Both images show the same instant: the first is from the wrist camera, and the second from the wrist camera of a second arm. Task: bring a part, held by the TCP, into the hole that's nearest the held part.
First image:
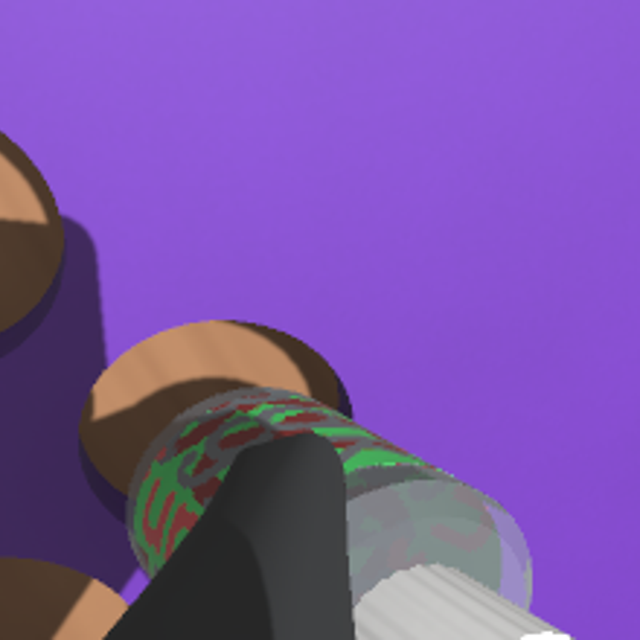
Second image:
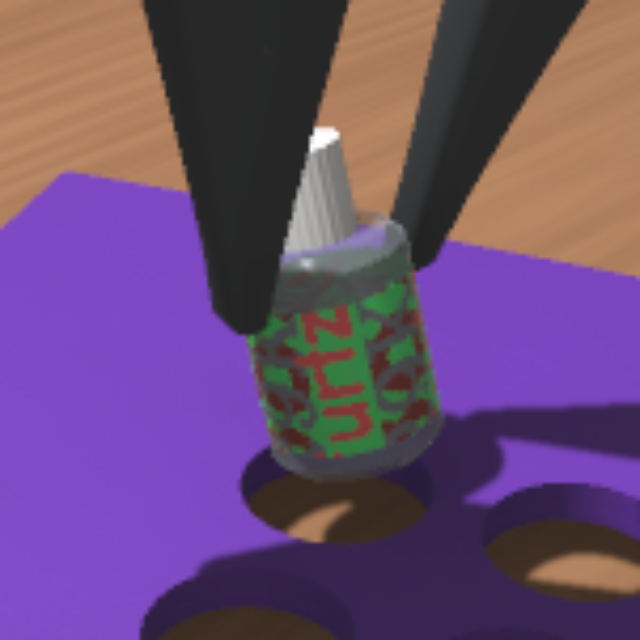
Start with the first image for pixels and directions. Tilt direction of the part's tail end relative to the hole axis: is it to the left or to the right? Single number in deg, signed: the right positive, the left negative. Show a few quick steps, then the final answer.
Leading end at [241, 495]
20 mm back along its center line: [347, 583]
If it were straight, that would be at [287, 630]
The difference has a component of 71.9 px to the right
At about 13.82 px/mm, that's 71.9 / 13.82 = 5.2 mm
Its tail end leans asin(5.2 / 20) = 15° that way, so its leading end points to the left
Answer: +15
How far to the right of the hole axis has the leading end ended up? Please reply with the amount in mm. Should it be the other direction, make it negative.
+0.6
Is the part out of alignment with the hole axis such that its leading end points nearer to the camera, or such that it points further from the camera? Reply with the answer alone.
Further
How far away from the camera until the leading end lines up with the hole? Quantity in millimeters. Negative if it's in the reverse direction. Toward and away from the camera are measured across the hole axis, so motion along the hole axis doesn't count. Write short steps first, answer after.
The first image: leading end at [241, 495], hole at [218, 441]
The second image: leading end at [360, 449], hole at [337, 485]
Let g be the gap along the axis, d the offset away from the first image's camera, and s the offset to the right in the first image
s ≈ 0.6 mm
In the first image it looks 5.3 mm out along the axis: 0.51 g + 0.86 d = 5.3
In the second image it looks 4.8 mm out along the axis: 0.82 g + 0.32 d + 0.48 s = 4.8
Solving: g = 4.0 mm, d = 3.8 mm
Answer: -3.8
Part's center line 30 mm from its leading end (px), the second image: [313, 230]
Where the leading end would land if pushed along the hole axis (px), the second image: [359, 475]
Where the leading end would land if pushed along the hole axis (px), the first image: [234, 472]
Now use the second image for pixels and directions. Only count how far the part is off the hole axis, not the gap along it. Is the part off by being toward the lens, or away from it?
Away from the lens, 2.6 mm.
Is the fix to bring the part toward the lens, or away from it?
Toward the lens, 2.6 mm.
